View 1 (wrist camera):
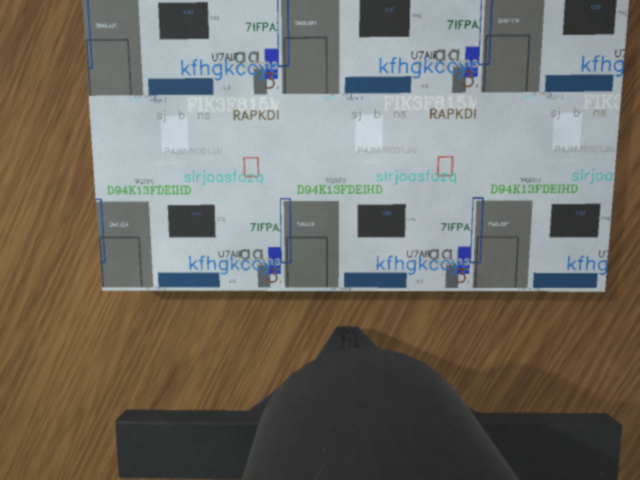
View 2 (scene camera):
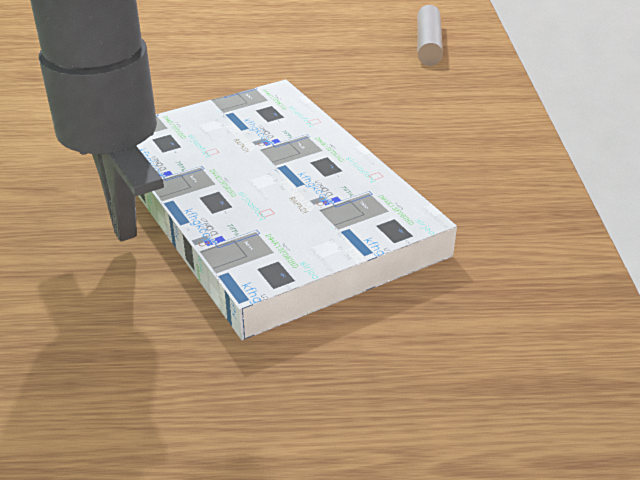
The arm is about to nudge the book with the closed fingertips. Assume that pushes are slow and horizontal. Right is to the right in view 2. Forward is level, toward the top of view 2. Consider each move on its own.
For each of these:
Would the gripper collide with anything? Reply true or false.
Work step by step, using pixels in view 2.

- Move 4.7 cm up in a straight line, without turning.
Path of the gripper's tip: [125, 235] to [114, 172]
Height above the table: 1.1 cm to 5.7 cm
Nothing is in the way.
Answer: false

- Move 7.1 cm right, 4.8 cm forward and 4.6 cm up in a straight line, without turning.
Path of the gripper's tip: [125, 235] to [241, 132]
Height above the table: 1.1 cm to 5.6 cm
After 2.4 cm, a finger hits the book at [162, 205].
Answer: true

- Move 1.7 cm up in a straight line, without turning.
Path of the gripper's tip: [125, 235] to [122, 214]
Height above the table: 1.1 cm to 2.7 cm
Nothing is in the way.
Answer: false
